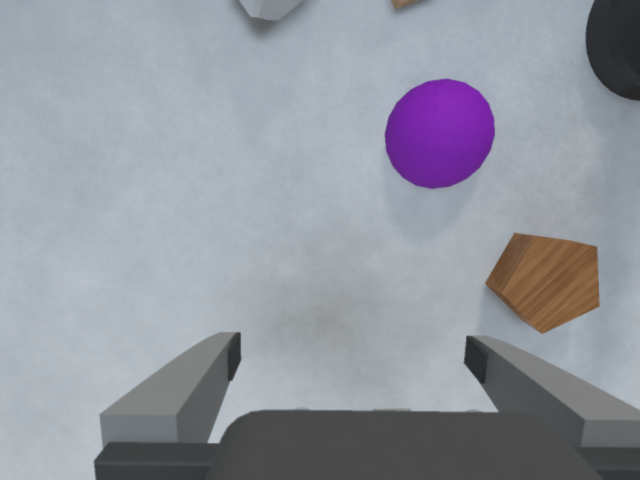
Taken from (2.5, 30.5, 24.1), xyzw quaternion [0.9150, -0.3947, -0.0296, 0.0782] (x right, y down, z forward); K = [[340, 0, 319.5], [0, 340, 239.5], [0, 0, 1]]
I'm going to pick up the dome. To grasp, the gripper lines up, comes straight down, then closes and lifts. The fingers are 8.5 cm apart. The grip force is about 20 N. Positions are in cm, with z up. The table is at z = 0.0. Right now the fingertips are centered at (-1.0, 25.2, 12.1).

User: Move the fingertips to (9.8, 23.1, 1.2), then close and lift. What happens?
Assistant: A finger hits the dome on the way in.

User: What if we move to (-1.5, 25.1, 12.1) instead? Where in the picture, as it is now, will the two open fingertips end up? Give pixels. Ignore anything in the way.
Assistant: (236, 357) and (458, 360)
